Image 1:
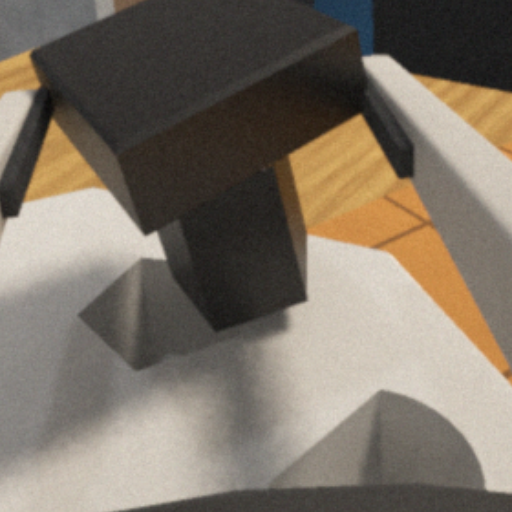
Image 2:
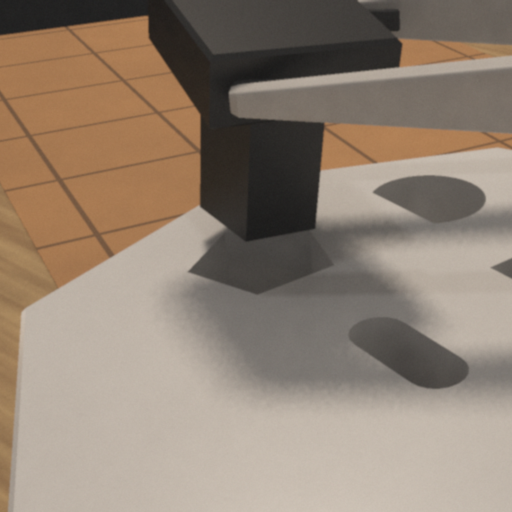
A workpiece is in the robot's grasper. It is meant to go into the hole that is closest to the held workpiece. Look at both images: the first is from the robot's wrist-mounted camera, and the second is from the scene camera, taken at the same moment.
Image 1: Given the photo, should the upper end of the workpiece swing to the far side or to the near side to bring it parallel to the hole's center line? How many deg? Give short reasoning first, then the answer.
If it were straight, the workpiece would be seen about 54° from end-on
It's seen about 46° from end-on
Its upper end leans 54 - 46 = 8° to the near side, so its leading end points to the far side
So: 8° to the far side

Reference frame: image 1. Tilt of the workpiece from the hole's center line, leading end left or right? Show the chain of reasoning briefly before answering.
Leading end at (245, 270)
50 mm back along its center line: (182, 51)
If it were straight, that would be at (225, 28)
The difference has a component of 46.3 px left
At about 5.79 px/mm, that's 46.3 / 5.79 = 8.0 mm
Its upper end leans asin(8.0 / 50) = 9° that way, so its leading end points right
So: Right

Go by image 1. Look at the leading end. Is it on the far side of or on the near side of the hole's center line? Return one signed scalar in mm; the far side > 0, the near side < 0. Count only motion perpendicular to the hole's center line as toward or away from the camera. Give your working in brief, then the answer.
Image 1: leading end at (245, 270), hole at (166, 305)
Image 2: leading end at (262, 207), hole at (262, 257)
Let g be the gap along the axis, d the offset away from image 1's camera, and s the offset to the right in image 1
s ≈ 16.1 mm
In image 1 it looks 4.0 mm out along the axis: 0.79 g + 0.61 d - 0.04 s = 4.0
In image 2 it looks 1.2 mm across the axis (right is positive): -0.99 d + 0.1 s = 1.2
Solving: g = 5.6 mm, d = 0.4 mm
So: 0.4

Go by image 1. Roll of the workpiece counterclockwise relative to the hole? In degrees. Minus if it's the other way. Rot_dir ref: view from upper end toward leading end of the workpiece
-11
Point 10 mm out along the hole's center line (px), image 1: (161, 261)
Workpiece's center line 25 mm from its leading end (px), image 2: (267, 118)
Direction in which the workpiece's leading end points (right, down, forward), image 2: [-0.15, 0.80, 0.58]
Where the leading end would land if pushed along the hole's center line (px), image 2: (264, 227)
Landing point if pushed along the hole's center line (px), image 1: (247, 294)

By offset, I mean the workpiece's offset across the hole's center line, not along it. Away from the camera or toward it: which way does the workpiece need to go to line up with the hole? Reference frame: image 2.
toward
